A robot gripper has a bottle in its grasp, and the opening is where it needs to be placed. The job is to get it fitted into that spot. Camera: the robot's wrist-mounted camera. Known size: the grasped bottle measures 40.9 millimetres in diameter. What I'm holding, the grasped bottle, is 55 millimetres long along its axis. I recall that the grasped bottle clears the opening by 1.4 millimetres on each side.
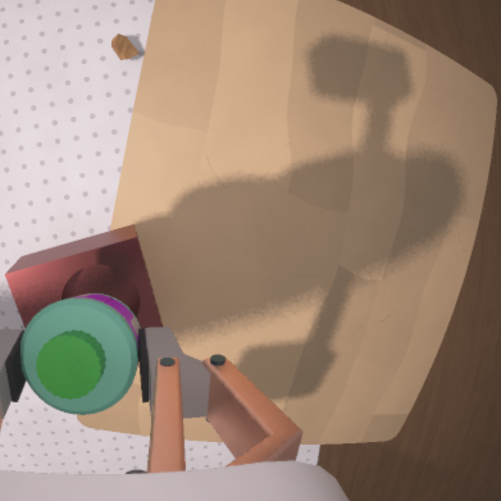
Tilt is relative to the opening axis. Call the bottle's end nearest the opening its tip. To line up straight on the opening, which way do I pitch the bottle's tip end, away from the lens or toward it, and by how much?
Toward the lens, 16°

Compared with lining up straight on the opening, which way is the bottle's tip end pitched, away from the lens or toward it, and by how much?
Away from the lens, 16°

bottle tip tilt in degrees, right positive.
8

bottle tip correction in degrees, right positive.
-8

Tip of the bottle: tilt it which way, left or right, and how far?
8° to the left
